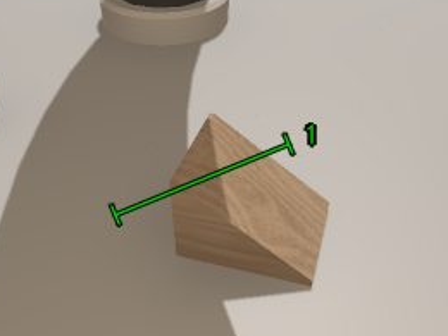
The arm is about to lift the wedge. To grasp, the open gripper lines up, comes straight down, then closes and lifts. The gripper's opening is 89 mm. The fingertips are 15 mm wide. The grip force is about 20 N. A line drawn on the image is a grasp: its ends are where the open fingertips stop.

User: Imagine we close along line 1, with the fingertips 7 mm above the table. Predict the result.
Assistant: It slips out as the fingers close.
